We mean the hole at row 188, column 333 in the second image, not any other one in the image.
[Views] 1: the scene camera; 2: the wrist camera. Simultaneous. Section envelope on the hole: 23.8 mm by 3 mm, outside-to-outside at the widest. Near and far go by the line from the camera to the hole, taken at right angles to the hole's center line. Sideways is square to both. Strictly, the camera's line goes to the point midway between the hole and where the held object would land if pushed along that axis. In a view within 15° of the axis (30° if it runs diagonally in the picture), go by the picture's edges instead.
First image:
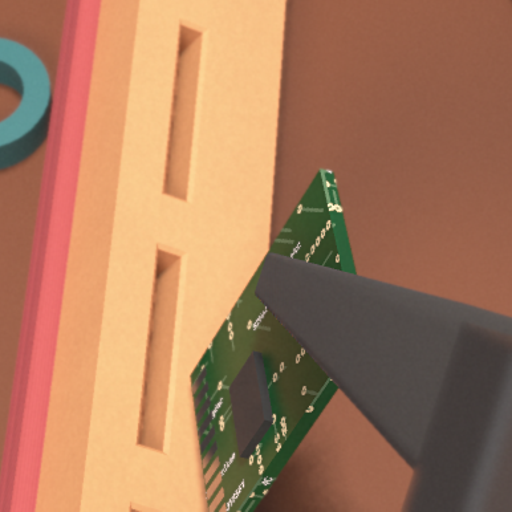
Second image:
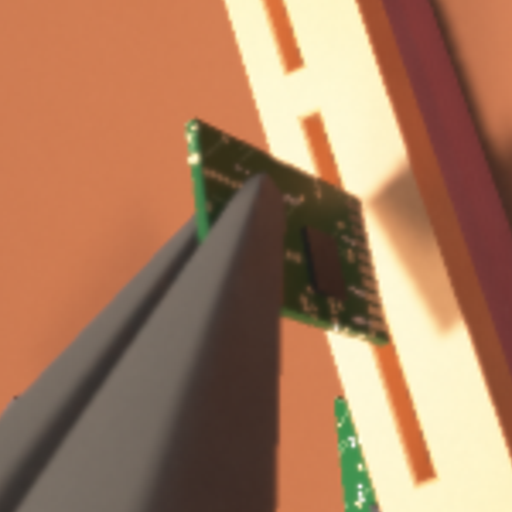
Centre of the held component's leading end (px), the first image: [207, 459]
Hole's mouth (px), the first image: [162, 345]
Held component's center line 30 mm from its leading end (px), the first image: [330, 272]
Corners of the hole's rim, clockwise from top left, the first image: [160, 247], [183, 255], [165, 450], [140, 442]
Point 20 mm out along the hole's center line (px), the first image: [255, 277]
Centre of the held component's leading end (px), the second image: [371, 269]
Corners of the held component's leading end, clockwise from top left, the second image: [352, 202], [361, 197], [392, 342], [382, 347]
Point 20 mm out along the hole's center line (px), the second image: [261, 180]
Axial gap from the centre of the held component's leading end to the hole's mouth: 5 mm
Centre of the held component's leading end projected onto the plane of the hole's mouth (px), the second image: [386, 269]
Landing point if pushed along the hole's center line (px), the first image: [184, 474]
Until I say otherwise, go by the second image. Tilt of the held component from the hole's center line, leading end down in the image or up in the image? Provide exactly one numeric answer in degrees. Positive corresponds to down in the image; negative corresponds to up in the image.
14
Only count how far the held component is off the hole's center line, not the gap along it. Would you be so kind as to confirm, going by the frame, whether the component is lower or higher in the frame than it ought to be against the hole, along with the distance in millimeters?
Lower, 11 mm
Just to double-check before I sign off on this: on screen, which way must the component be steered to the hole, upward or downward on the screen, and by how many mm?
Upward, 11 mm
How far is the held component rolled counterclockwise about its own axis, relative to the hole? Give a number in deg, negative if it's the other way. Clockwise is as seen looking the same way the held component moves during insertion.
3
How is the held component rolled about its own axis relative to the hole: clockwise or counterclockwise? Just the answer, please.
Counterclockwise
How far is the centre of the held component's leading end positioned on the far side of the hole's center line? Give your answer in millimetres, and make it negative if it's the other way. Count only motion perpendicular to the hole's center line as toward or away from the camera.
-9
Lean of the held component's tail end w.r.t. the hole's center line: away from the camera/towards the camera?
Away
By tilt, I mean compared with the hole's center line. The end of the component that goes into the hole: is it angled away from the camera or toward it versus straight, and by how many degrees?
Toward the camera, 13°
